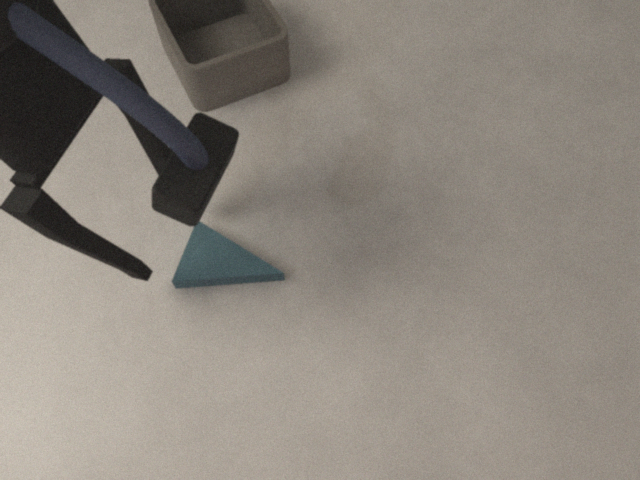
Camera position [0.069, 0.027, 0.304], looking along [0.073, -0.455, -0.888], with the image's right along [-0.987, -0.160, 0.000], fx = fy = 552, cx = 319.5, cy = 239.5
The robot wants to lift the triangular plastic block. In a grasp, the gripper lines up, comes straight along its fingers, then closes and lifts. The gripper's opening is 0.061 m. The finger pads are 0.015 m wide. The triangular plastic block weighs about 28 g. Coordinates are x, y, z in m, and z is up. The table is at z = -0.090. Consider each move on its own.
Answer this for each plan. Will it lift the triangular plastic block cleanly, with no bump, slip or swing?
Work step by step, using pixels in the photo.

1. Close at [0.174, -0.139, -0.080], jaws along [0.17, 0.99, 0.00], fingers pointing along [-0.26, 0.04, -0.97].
Open fingertips: [203, 296] and [235, 228]
Their height above the table: 0.010 m
Way in: clear.
The fingers overlap it by 0.006 m from their tips.
Width at the pads: 0.040 m
Once gripped, the pads press on it about 20° from head-on.
Weight: about 28 g
Center of mass: [218, 261]
The pads can hold that.
Answer: Yes.

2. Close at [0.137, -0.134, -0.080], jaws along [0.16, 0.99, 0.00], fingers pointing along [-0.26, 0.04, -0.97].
Open fingertips: [250, 310] and [278, 240]
Their height above the table: 0.010 m
Way in: clear.
The fingers overlap it by 0.006 m from their tips.
Width at the pads: 0.014 m
Once gripped, the pads press on it about 20° from head-on.
Weight: about 28 g
Center of mass: [218, 261]
The pads can hold that.
Answer: Yes.

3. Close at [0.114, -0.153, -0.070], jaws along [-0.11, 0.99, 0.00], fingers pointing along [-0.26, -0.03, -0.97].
Open fingertips: [295, 288] and [301, 215]
Their height above the table: 0.020 m
Way in: clear.
Between the pads: nothing. They close 0.014 m to the side of it.
Answer: No.

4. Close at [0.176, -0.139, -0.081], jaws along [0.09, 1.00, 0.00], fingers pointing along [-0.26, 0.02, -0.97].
Open fingertips: [202, 297] and [229, 227]
Their height above the table: 0.009 m
Way in: clear.
The fingers overlap it by 0.008 m from their tips.
Width at the pads: 0.042 m
Once gripped, the pads press on it about 20° from head-on.
Weight: about 28 g
Center of mass: [218, 261]
The pads can hold that.
Answer: Yes.

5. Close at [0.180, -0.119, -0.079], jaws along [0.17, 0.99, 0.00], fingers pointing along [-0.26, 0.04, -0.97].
Open fingertips: [187, 320] and [220, 249]
Their height above the table: 0.011 m
Way in: a finger hits the triangular plastic block at [210, 243].
Answer: No.
